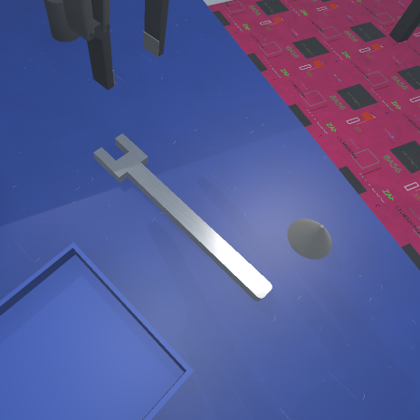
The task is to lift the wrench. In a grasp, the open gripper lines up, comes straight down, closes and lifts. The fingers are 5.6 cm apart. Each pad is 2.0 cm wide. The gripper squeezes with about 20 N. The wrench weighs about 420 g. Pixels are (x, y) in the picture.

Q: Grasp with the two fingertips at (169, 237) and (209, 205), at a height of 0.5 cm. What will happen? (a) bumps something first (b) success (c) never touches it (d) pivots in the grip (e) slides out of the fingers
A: b
